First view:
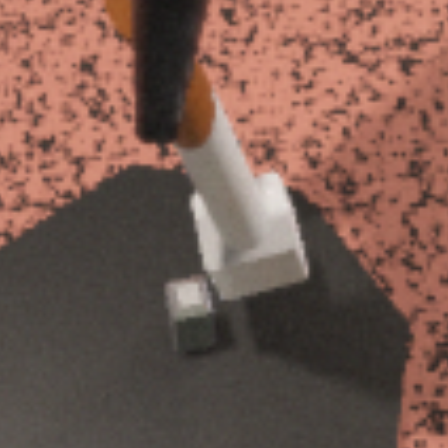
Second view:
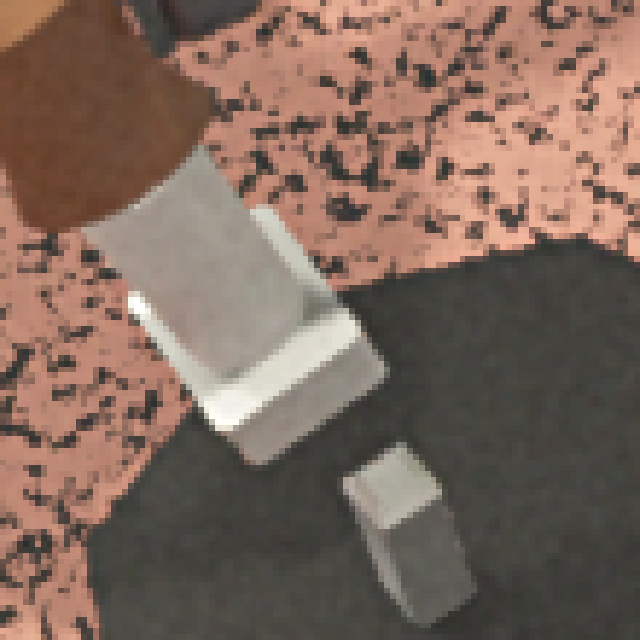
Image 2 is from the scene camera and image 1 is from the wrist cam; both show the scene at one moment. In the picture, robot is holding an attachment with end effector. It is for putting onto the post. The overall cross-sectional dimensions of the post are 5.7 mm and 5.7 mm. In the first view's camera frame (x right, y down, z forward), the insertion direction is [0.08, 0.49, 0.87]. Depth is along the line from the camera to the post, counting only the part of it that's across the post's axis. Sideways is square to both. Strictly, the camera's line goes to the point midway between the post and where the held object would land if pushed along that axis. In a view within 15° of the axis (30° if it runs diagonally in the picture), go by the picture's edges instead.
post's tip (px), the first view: (188, 294)
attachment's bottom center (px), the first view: (257, 252)
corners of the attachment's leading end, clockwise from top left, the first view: (207, 226), (292, 203), (310, 279), (221, 303)
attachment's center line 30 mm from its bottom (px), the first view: (201, 135)
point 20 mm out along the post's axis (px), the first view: (185, 239)
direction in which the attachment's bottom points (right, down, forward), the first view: [0.31, 0.58, 0.76]
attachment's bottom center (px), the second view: (277, 358)
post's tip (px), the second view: (389, 478)
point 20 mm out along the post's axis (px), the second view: (328, 319)
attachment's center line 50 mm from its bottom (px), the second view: (44, 66)
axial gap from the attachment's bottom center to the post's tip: 5.7 mm
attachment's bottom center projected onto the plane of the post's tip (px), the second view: (295, 402)
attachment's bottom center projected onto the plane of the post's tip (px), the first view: (256, 267)
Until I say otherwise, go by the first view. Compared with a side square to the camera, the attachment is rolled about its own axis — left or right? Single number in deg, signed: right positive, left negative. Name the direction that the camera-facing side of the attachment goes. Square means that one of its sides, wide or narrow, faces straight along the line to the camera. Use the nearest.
-11
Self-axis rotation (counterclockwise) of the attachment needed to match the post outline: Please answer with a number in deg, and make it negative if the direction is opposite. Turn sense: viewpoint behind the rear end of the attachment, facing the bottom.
2
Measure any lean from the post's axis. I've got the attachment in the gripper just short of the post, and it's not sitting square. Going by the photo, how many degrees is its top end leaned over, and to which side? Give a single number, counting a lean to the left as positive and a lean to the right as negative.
14°
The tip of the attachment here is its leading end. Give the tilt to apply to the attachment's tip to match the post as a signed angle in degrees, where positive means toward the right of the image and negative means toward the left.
-14°
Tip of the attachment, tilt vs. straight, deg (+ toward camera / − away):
7°
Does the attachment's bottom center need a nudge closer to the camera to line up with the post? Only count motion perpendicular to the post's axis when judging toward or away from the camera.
yes
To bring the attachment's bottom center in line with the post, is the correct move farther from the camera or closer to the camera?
closer
